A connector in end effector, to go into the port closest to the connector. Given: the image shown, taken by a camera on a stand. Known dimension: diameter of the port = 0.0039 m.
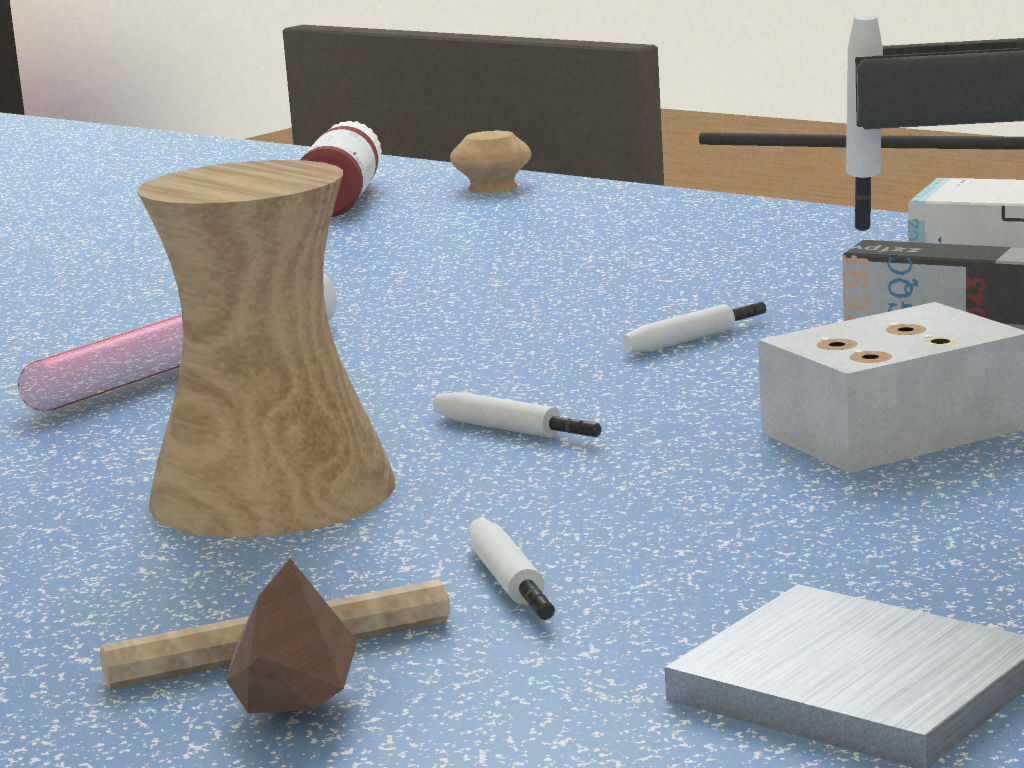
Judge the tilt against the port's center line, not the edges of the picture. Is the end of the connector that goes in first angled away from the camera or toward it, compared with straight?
away

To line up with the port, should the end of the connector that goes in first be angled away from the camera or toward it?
toward

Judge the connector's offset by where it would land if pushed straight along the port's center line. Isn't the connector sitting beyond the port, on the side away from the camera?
No

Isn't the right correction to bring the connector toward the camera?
No

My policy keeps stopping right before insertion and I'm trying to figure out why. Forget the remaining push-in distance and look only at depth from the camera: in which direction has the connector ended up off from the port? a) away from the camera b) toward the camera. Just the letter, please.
b

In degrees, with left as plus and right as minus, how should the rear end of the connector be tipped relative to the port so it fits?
+2°

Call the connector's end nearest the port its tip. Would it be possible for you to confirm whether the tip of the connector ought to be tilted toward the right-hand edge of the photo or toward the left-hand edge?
It ought to be tilted toward the right-hand edge.

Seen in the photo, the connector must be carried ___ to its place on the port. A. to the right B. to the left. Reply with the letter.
A

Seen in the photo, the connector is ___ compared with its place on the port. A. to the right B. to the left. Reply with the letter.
B
